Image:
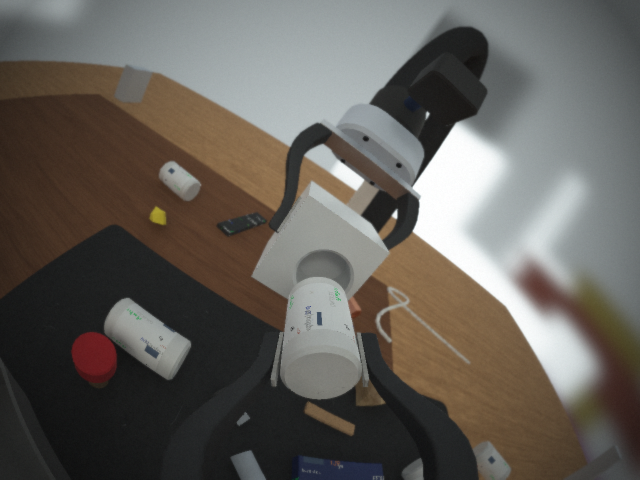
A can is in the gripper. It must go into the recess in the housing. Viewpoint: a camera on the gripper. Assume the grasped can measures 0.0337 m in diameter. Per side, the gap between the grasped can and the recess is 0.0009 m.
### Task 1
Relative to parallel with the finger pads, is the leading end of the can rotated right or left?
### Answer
Left
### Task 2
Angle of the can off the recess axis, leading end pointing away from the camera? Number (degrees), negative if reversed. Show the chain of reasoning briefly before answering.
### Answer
Leading end at (317,300)
50 mm back along its center line: (320,362)
If it were straight, that would be at (317,362)
The difference has a component of 0.2 px farther from the camera
At about 1.58 px/mm, that's 0.2 / 1.58 = 0.1 mm
Its tail end leans asin(0.1 / 50) = 0° that way
Answer: 0
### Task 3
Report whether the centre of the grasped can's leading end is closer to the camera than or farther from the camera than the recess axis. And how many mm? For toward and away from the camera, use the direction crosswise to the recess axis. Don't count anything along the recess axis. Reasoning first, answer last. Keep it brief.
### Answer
Leading end at (317,300), recess at (323,277)
Gap along the axis ≈ 20.1 mm
Pushed straight in, it lands at (317,283)
Its miss has a component of 5.9 px farther from the camera
Scale that way ≈ 1.36 px/mm
Offset = 5.9 / 1.36 = 4.3 mm
Answer: 4.3 mm farther
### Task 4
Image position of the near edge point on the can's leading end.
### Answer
(316,278)
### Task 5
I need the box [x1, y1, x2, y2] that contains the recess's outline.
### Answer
[295, 252, 351, 301]
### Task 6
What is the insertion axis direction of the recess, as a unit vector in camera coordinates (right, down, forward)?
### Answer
[-0.01, -0.34, 0.94]
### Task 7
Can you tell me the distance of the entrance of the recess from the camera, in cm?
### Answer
17.5 cm
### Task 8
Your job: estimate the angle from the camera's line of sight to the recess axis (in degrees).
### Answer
28
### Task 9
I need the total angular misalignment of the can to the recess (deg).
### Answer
2
